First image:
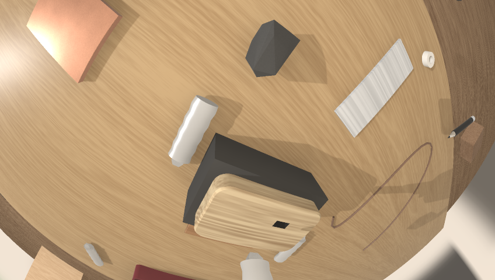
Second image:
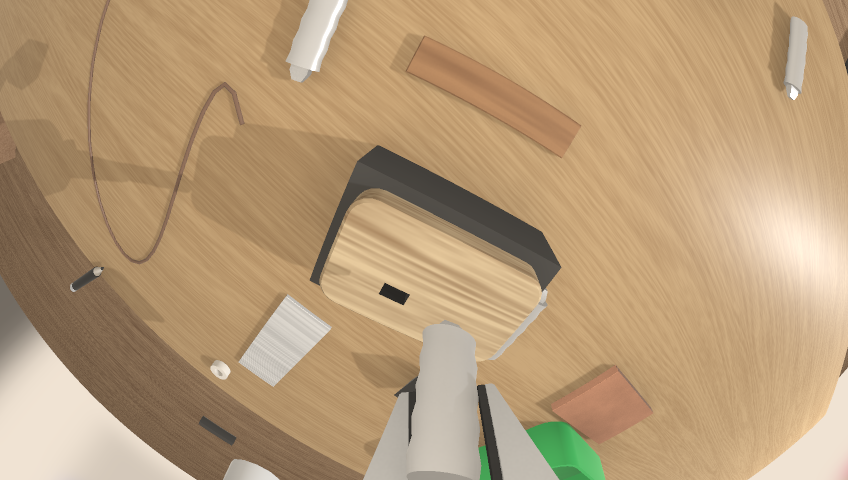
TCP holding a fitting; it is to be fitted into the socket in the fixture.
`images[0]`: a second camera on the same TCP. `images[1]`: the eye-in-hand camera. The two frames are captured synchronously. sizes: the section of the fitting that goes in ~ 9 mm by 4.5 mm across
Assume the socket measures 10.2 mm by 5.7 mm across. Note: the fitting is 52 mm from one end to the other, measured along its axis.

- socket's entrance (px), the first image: (280, 224)
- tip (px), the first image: (253, 253)
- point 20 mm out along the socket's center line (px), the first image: (289, 250)
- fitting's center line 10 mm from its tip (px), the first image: (255, 268)
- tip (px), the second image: (450, 324)
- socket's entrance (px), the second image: (394, 294)
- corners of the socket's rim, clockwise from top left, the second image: (384, 282), (410, 294), (403, 305), (378, 293)
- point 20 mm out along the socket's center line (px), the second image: (384, 329)
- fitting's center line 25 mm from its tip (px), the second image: (447, 385)
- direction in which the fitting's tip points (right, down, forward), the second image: [0.08, -0.43, 0.90]
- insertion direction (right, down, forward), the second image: [0.08, -0.43, 0.90]
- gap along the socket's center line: 18 mm
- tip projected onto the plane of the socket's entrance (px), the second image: (450, 293)
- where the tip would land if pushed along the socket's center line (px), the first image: (248, 229)
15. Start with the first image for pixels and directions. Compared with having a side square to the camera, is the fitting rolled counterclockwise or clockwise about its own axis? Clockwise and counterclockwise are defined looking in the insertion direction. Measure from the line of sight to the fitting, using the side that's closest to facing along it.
clockwise
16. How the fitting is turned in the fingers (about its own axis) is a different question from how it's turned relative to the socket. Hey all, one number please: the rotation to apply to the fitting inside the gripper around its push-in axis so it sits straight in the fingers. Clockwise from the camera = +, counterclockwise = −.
-30°
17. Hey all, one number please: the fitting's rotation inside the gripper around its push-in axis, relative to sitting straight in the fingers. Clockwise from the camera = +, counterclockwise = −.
30°
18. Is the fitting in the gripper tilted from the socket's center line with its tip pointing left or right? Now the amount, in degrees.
0°
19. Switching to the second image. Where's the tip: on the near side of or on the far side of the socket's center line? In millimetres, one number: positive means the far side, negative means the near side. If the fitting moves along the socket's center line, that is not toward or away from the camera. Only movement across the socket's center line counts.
-4
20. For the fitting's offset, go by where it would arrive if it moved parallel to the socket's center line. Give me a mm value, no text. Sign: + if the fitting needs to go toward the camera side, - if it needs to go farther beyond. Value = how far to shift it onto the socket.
-4
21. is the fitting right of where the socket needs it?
yes
